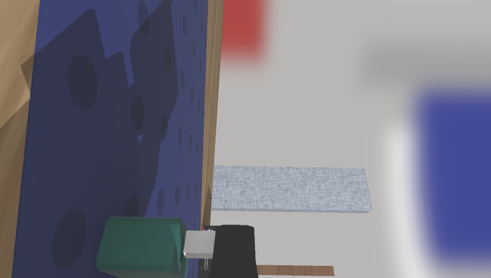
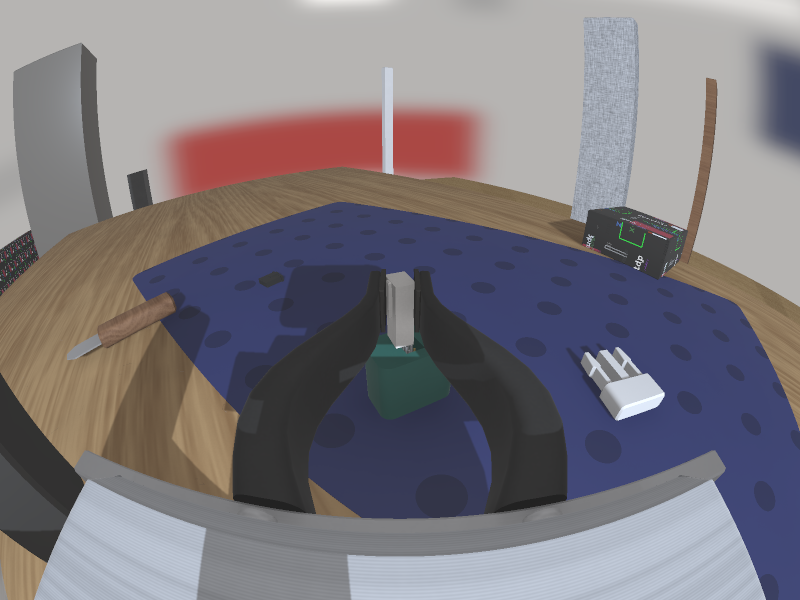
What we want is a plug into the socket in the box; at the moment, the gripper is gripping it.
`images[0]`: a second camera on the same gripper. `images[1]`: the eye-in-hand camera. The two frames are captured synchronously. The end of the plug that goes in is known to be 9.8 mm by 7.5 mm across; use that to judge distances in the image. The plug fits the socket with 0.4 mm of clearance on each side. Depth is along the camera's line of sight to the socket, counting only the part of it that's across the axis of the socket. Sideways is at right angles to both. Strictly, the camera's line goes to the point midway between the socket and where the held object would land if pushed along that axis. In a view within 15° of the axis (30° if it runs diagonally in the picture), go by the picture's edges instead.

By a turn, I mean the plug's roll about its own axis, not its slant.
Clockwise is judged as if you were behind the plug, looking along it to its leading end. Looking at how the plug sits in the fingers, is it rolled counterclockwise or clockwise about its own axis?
counterclockwise
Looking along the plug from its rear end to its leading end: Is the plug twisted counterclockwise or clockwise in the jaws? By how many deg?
21.8° counterclockwise
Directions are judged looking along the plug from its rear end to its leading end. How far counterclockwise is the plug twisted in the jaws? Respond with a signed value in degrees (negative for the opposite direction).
21.8
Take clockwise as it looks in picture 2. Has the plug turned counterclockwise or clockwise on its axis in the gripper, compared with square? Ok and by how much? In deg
21.8° counterclockwise
